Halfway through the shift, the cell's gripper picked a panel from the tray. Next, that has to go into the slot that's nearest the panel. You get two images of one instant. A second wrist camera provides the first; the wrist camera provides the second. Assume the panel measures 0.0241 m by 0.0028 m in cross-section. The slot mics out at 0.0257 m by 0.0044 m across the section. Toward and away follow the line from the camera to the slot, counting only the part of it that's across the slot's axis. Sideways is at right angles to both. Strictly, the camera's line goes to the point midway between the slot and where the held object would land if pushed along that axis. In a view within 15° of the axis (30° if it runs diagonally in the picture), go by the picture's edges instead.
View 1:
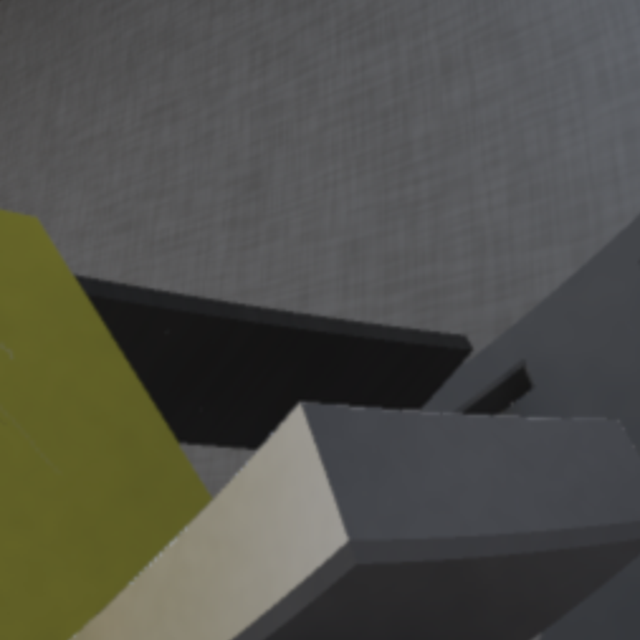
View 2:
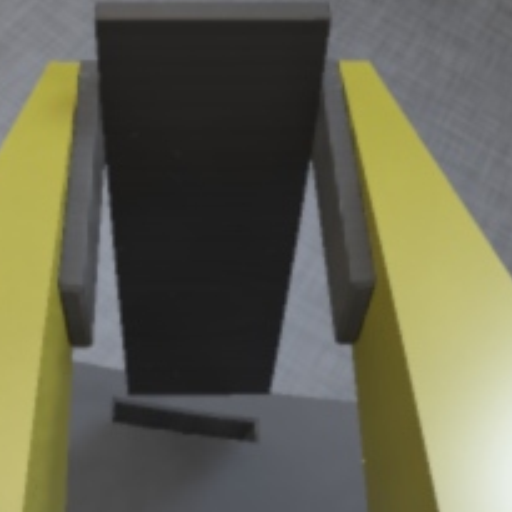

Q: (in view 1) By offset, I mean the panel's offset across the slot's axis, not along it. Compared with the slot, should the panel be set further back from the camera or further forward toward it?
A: Further forward
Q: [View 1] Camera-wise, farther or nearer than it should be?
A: Farther
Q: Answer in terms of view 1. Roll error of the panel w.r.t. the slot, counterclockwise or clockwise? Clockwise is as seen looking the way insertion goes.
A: Counterclockwise
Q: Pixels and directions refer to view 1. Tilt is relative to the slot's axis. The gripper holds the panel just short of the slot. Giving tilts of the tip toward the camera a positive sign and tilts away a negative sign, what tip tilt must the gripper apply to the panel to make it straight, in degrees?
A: -2°
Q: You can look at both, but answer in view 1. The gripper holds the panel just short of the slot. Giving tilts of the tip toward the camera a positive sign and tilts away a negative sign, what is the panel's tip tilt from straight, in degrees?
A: +2°
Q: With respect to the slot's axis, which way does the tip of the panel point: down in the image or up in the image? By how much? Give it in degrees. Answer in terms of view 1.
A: 15° up
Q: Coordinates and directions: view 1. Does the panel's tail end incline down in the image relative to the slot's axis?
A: Yes
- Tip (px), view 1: x=421, y=399
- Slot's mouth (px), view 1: x=459, y=425
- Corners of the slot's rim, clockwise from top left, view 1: x=392, y=458, x=521, y=363, x=530, y=387, x=397, y=481
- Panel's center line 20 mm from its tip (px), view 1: x=314, y=390
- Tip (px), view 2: x=199, y=389
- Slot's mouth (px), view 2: x=186, y=421
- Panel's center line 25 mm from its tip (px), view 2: x=201, y=322
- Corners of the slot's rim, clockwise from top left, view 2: x=115, y=399, x=256, y=420, x=256, y=440, x=113, y=419
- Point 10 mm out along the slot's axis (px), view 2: x=200, y=394
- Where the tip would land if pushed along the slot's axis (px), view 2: x=186, y=413
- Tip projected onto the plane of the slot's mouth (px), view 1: x=456, y=416
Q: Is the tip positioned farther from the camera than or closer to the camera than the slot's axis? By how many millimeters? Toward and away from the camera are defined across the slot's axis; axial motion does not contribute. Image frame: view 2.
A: 1.6 mm farther
